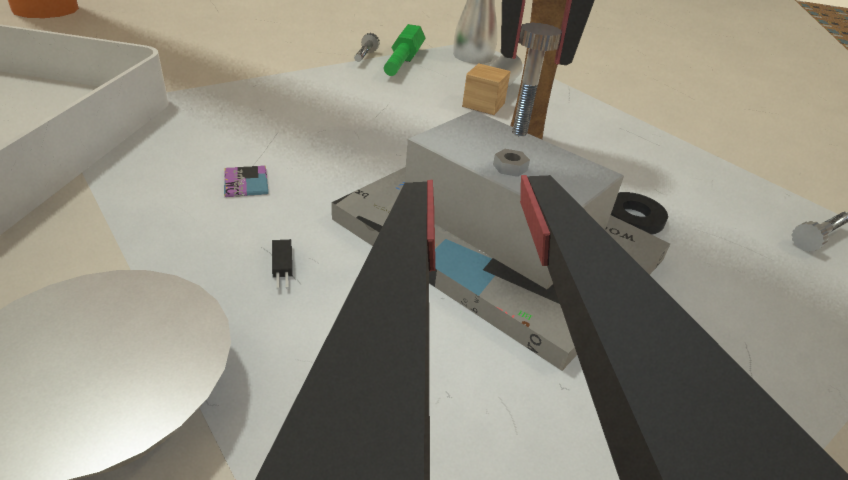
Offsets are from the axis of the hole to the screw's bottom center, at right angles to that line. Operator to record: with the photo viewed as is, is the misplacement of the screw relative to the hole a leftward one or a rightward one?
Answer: Rightward
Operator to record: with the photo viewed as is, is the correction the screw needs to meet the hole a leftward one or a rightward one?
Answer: Leftward
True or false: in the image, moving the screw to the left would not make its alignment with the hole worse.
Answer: True
